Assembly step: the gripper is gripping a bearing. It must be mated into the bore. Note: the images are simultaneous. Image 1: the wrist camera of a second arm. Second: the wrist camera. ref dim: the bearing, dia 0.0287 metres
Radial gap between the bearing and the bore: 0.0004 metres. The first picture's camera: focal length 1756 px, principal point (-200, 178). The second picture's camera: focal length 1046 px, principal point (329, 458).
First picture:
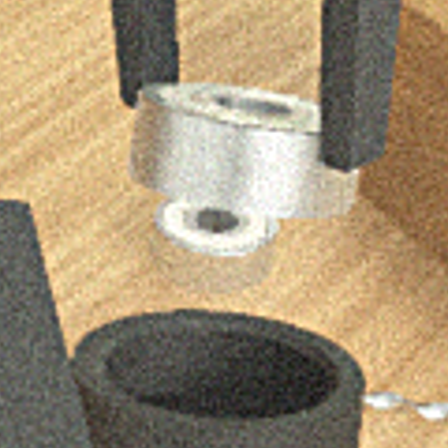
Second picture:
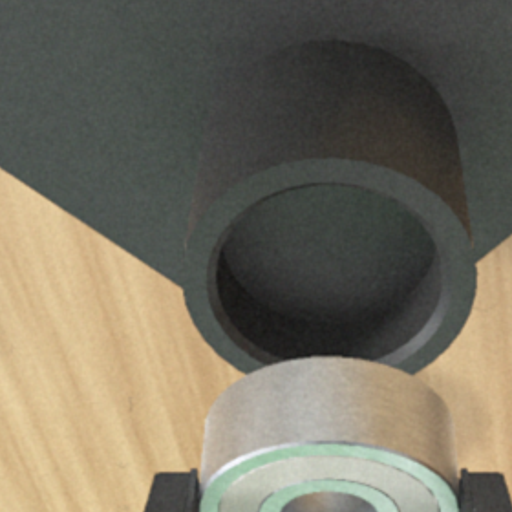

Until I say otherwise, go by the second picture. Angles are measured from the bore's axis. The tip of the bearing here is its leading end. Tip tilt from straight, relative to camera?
9° toward the camera.
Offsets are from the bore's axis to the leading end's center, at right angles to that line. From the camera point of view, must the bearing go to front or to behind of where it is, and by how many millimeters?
To front, 2 mm
